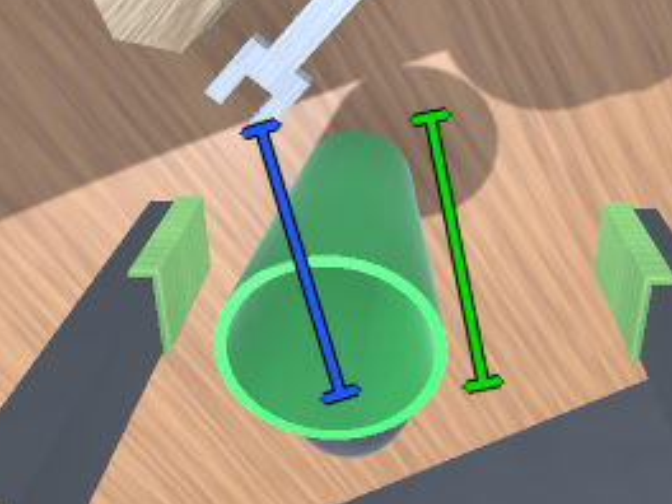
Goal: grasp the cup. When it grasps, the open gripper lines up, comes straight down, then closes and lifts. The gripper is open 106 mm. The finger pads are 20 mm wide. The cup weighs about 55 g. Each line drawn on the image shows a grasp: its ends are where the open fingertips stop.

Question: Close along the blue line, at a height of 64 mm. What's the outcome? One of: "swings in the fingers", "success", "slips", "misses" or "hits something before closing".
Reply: success
